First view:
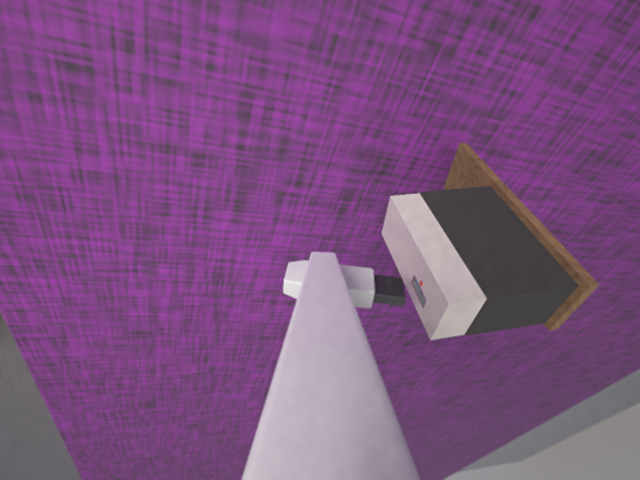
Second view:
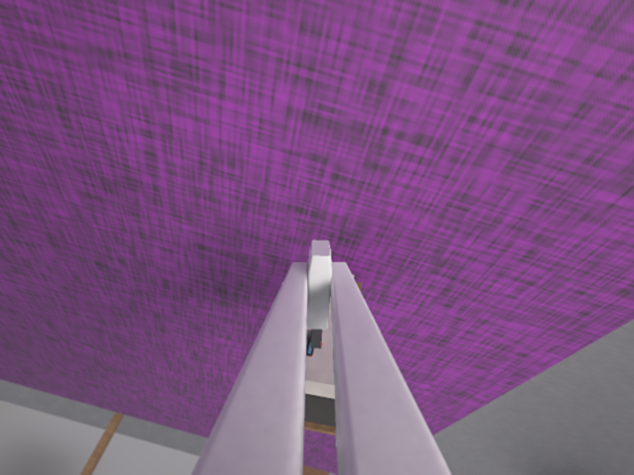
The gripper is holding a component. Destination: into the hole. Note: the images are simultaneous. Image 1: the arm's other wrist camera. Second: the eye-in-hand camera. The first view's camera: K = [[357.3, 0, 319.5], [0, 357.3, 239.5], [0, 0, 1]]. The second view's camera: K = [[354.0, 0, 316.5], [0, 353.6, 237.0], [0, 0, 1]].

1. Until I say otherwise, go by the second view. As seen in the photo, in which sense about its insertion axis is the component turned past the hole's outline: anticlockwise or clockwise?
anticlockwise
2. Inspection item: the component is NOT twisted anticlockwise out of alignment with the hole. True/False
False
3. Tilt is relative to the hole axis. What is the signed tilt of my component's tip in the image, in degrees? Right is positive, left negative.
-6°
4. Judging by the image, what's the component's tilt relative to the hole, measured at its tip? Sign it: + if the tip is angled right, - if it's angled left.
-6°
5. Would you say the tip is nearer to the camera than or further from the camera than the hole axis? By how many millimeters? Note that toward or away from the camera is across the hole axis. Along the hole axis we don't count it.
3 mm nearer
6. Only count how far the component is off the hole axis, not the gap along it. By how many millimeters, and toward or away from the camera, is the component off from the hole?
3 mm toward the camera.
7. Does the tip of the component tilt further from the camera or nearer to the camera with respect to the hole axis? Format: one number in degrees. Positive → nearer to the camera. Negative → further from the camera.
16
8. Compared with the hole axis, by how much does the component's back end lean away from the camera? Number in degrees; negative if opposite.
16
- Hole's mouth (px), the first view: x=418, y=291
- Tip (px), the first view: x=403, y=291
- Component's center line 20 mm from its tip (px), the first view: x=351, y=285
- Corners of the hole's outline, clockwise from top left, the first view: x=414, y=275, x=426, y=300, x=423, y=307, x=411, y=283
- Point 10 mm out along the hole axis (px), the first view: x=395, y=294
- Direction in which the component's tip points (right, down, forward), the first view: [0.99, 0.12, -0.02]
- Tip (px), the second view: x=315, y=338
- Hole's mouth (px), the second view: x=309, y=342
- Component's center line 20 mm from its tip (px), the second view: x=317, y=302
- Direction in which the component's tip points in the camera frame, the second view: [-0.04, 0.88, 0.48]
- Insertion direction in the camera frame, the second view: [0.04, 0.71, 0.70]
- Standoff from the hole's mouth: 8 mm
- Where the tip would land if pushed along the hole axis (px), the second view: x=316, y=347
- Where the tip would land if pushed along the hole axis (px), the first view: x=422, y=289
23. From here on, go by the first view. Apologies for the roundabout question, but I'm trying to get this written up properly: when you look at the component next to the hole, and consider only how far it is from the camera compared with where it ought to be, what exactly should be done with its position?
Move it farther from the camera
